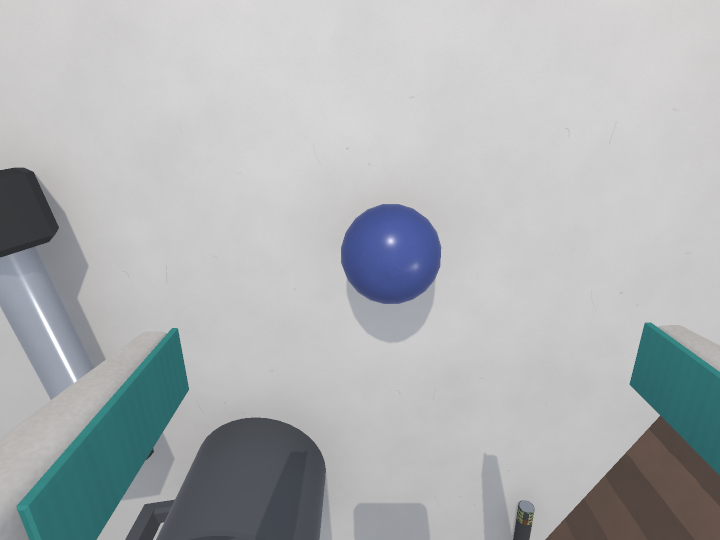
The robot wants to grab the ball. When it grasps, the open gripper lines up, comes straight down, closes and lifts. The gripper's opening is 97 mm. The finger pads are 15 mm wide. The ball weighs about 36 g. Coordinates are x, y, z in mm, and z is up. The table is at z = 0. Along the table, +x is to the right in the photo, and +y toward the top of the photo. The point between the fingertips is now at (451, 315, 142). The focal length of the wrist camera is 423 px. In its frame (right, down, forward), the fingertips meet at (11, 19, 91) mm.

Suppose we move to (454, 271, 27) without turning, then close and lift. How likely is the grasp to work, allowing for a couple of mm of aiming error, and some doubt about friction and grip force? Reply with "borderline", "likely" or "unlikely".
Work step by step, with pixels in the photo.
Open fingertips: (292, 309) and (483, 306)
Their height above the table: 27 mm
Way in: clear.
The fingers overlap it by 11 mm from their tips.
They meet a corner or a slope.
That's too steep for friction to hold.
Answer: unlikely

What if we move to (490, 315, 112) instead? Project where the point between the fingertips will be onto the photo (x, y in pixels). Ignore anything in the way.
(538, 298)

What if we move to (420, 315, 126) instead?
(282, 321)

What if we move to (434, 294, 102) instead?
(341, 345)

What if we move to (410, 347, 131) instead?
(222, 197)

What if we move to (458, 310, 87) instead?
(411, 280)

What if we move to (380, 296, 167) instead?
(19, 523)

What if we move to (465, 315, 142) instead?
(476, 356)

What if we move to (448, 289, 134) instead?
(392, 425)
